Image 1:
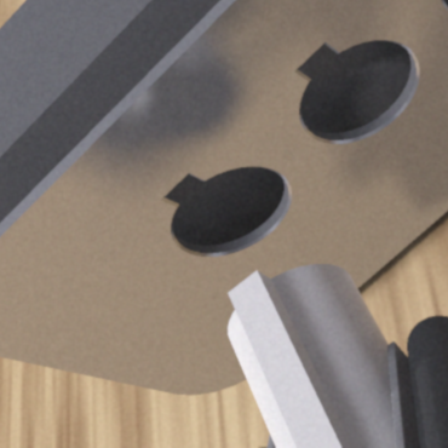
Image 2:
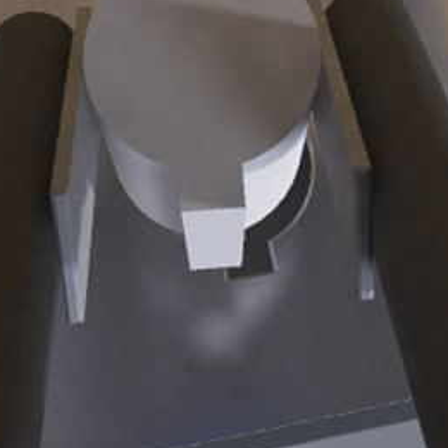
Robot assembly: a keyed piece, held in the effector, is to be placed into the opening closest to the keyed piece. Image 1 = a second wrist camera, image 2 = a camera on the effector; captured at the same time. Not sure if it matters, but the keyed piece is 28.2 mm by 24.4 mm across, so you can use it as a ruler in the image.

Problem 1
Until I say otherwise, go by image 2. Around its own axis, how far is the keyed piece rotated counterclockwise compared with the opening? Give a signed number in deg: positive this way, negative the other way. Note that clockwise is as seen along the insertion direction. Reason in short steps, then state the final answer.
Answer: Across its leading end, its midline runs from (113, 148) to (299, 134)
Matched to the opening, that would run from (114, 159) to (297, 124)
So it's rolled about 7° clockwise
=> -7

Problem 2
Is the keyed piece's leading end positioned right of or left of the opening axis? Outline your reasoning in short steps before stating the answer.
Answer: Leading end at (206, 141), opening at (229, 166)
Gap along the axis ≈ 29.1 mm
Pushed straight in, it lands at (209, 188)
Its miss has a component of 20.5 px left
Scale that way ≈ 6.64 px/mm
Offset = 20.5 / 6.64 = 3.1 mm
=> left

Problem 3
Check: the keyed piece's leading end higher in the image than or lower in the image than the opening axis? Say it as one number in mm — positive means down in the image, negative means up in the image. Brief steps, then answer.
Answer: Leading end at (206, 141), opening at (229, 166)
Gap along the axis ≈ 29.1 mm
Pushed straight in, it lands at (209, 188)
Its miss has a component of 22.0 px down in the image
Scale that way ≈ 6.57 px/mm
Offset = 22.0 / 6.57 = 3.3 mm
=> 3.3
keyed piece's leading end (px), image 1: (292, 309)
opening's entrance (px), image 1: (232, 213)
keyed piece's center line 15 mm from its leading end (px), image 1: (325, 377)
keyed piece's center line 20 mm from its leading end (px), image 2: (204, 99)
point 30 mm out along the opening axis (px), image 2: (230, 114)
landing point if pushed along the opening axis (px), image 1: (236, 197)
